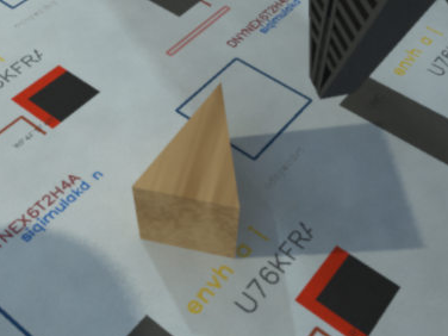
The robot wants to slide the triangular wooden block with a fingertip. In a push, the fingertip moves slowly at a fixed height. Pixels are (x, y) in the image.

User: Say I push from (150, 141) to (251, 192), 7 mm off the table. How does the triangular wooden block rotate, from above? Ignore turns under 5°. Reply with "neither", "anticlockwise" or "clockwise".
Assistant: clockwise
